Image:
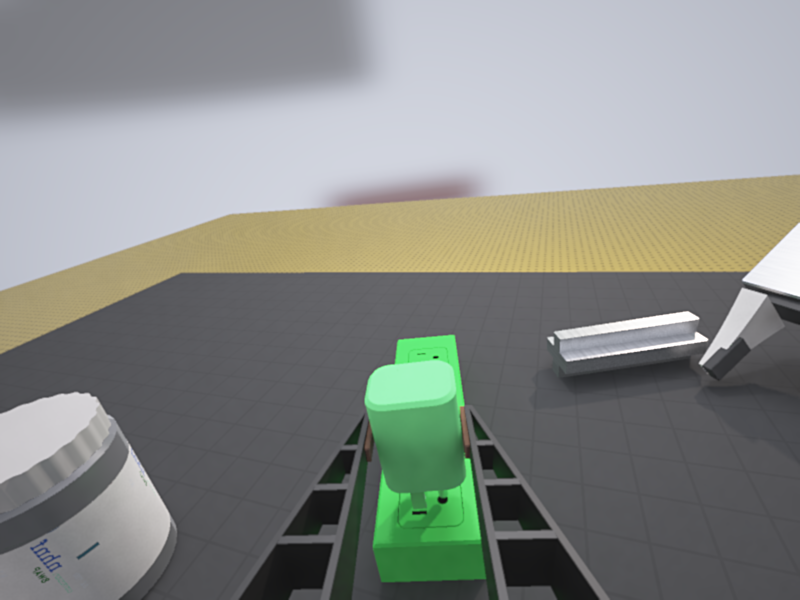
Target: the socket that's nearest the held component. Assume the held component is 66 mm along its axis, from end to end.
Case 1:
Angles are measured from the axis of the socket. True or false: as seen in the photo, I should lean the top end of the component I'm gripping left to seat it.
False
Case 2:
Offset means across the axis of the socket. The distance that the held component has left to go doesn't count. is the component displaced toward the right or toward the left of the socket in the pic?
toward the right
